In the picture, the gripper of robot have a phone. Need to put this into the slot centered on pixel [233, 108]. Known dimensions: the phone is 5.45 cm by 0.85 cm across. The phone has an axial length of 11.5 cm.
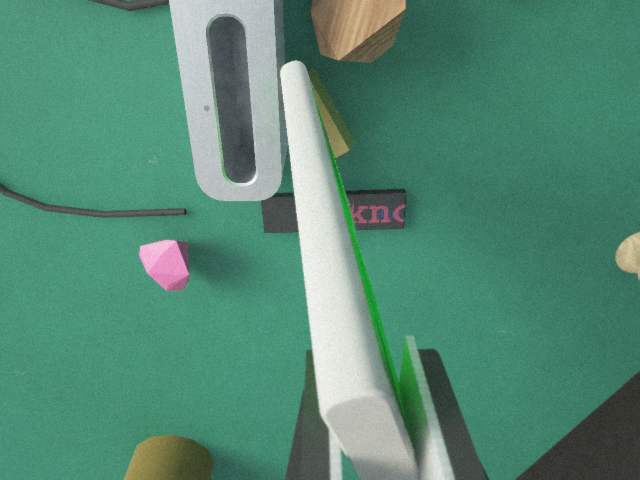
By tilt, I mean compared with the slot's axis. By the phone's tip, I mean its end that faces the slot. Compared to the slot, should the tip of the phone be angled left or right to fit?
Right.
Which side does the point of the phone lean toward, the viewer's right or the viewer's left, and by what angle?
The viewer's left, 6°
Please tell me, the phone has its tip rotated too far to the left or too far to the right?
Too far to the left.
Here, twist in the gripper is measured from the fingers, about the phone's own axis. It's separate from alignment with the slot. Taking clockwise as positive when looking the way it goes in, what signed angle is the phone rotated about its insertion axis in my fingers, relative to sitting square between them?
-17°
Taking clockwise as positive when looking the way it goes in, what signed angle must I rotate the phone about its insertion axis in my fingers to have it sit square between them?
17°
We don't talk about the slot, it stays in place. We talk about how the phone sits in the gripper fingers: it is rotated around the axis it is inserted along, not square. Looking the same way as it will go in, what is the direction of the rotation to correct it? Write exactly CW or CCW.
CW
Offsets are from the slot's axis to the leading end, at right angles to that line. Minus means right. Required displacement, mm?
29.4 mm
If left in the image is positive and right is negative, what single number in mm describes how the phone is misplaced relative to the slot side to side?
-29.4 mm
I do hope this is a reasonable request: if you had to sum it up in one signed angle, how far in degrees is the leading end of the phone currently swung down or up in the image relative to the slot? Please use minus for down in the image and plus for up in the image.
+11°
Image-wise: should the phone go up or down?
Up
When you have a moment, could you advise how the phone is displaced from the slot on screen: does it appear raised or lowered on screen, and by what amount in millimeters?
Lowered, 8.3 mm
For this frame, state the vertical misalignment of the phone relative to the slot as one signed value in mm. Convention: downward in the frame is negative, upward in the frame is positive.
-8.3 mm
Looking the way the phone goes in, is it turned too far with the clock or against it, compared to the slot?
Against it
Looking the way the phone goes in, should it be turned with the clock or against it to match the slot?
With it
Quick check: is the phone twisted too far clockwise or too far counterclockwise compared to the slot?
counterclockwise
